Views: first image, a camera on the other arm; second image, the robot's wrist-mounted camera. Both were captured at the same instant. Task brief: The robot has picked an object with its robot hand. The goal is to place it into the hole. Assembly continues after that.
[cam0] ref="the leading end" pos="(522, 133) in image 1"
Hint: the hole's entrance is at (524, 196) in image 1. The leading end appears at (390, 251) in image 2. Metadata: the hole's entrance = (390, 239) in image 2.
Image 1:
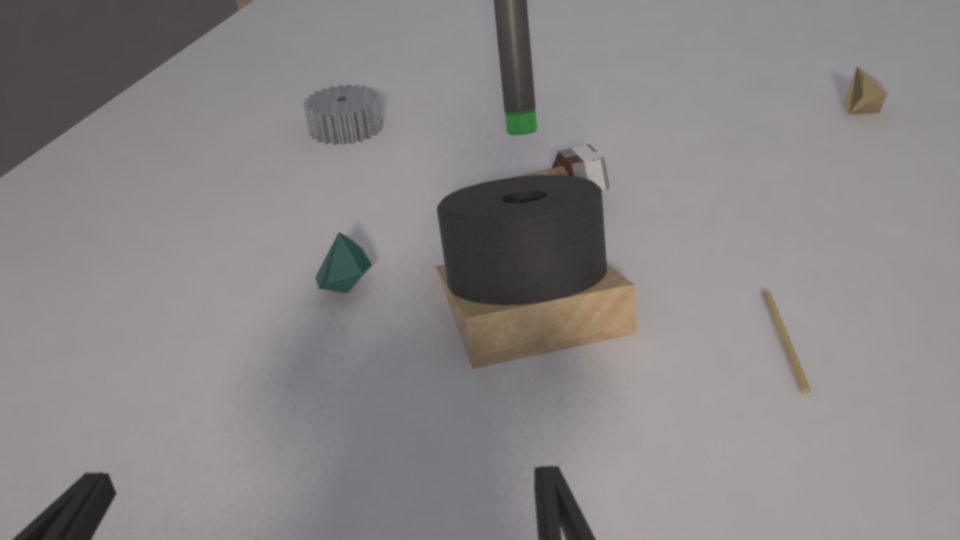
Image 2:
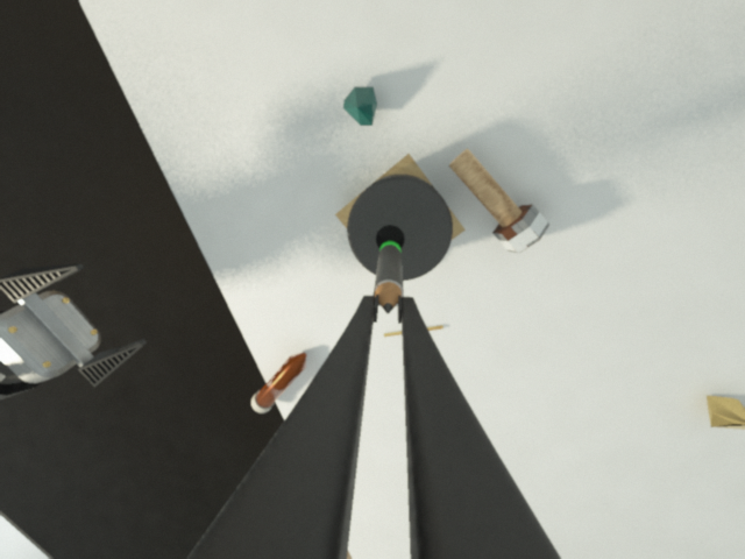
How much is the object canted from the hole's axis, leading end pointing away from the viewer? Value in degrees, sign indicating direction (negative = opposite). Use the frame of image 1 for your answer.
-1.1
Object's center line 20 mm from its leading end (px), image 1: (517, 82)
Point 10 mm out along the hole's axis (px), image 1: (521, 173)
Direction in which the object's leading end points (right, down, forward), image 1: [0.11, 0.95, 0.31]
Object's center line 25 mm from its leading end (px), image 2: (389, 263)
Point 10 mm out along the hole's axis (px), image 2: (389, 242)
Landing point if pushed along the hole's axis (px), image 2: (391, 241)
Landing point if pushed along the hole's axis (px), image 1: (528, 196)
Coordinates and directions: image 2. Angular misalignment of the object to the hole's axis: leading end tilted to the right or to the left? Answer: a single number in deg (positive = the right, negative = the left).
-1.3
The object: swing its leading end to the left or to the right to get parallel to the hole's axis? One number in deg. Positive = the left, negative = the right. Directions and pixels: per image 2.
-1.3
